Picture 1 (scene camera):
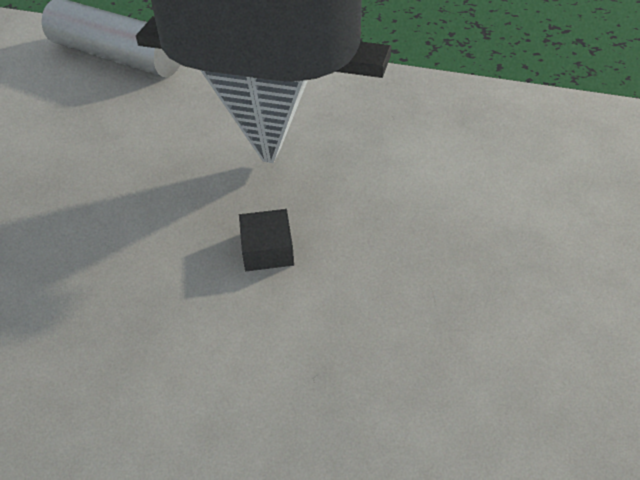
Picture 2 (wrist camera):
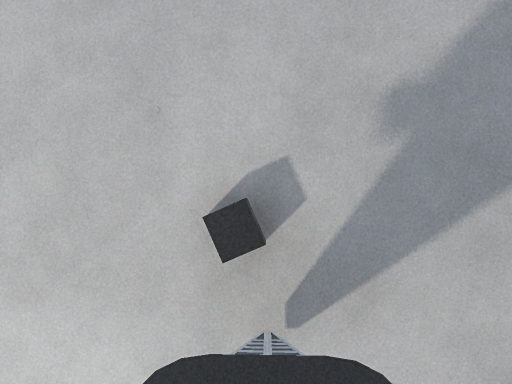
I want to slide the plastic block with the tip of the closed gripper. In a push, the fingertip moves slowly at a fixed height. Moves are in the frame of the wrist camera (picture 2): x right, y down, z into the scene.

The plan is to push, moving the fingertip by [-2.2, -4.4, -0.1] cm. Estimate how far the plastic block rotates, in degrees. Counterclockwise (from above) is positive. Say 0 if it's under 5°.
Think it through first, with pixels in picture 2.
The push goes from [267, 344] to [222, 252].
In picture 2, it goes mostly up.
The center of mass is at [235, 229].
The push's line passes left of the center of mass.
Pushing up, left of the center of mass, turns it clockwise.
Answer: -31

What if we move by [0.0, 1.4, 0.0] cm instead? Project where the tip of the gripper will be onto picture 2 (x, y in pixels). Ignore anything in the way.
[267, 374]

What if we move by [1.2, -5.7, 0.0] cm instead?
[292, 226]

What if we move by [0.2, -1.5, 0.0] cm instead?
[272, 313]

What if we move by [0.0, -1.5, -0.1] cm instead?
[267, 315]
